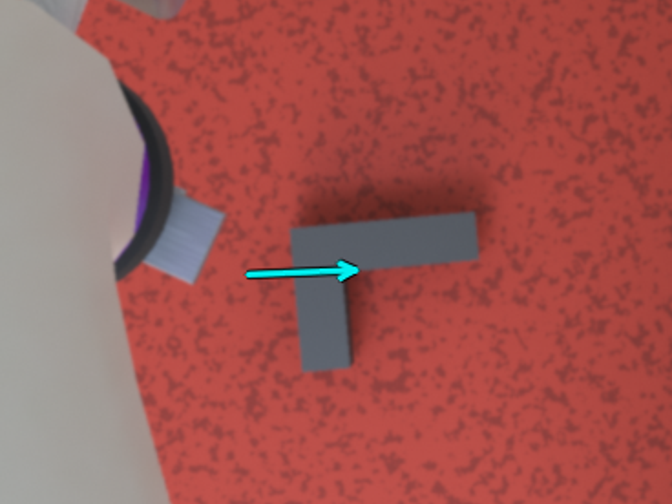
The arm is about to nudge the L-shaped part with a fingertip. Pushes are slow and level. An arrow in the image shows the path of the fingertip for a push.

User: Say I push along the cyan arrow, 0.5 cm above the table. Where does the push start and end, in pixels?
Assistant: From [248, 274] to [354, 270]

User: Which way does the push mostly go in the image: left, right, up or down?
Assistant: right

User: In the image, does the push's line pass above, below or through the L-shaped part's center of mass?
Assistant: Through it

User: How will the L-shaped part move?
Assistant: It slides along with almost no turn.
